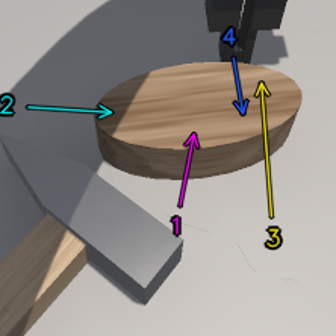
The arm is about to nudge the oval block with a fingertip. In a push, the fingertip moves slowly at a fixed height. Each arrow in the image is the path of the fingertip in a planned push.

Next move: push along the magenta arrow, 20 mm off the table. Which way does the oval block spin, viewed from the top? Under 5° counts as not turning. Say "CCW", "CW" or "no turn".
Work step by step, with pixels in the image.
The push goes from (180, 205) to (194, 134).
In the image, it goes mostly up.
The center of mass is at (196, 120).
The push's line passes through the center of mass.
Pushing up, through the center of mass, slides it with almost no turn.
Answer: no turn
